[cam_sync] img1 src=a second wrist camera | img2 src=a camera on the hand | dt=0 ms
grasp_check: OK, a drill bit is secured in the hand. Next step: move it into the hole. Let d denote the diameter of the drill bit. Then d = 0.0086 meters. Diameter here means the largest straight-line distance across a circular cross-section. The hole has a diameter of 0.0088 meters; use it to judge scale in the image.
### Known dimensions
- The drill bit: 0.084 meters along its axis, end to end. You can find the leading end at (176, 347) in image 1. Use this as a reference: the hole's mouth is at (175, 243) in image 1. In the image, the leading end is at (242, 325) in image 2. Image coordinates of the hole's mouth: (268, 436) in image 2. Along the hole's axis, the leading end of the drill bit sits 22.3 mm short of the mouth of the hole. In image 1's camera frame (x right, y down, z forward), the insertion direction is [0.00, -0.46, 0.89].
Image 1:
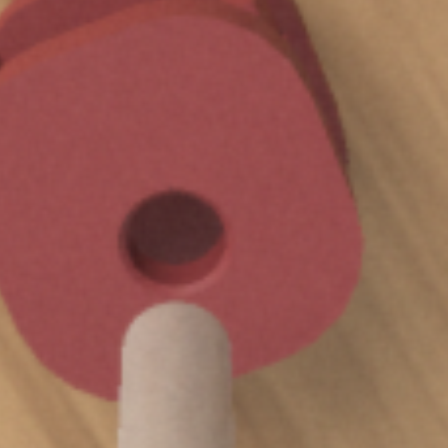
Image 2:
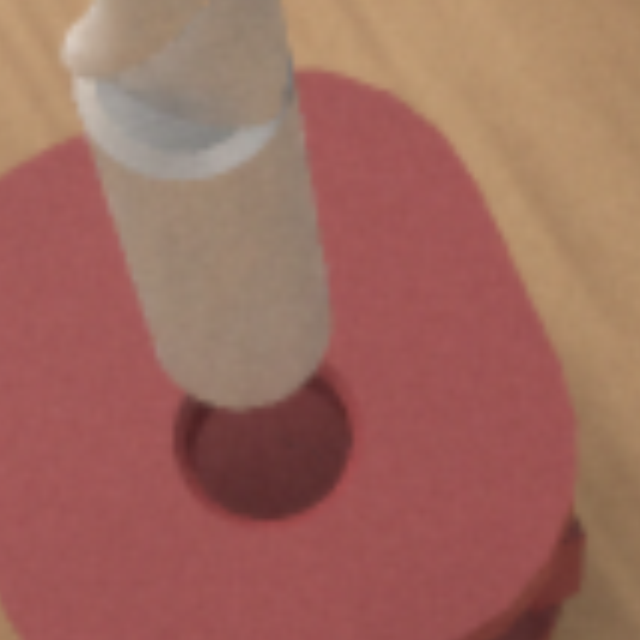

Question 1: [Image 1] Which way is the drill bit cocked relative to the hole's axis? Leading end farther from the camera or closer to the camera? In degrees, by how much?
0 deg
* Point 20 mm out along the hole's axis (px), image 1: (176, 335)
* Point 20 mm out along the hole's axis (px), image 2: (246, 336)
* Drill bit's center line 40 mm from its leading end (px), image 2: (177, 48)
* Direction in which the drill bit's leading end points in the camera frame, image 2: [-0.02, 0.36, 0.93]
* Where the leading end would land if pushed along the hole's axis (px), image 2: (268, 437)
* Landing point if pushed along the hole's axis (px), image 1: (175, 243)

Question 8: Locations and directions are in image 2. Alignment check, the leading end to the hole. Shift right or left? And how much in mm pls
0 mm

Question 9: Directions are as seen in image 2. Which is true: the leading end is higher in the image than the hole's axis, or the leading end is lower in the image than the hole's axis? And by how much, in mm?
0 mm

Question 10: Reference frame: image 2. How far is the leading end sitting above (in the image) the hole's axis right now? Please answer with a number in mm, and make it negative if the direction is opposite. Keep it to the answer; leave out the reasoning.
0
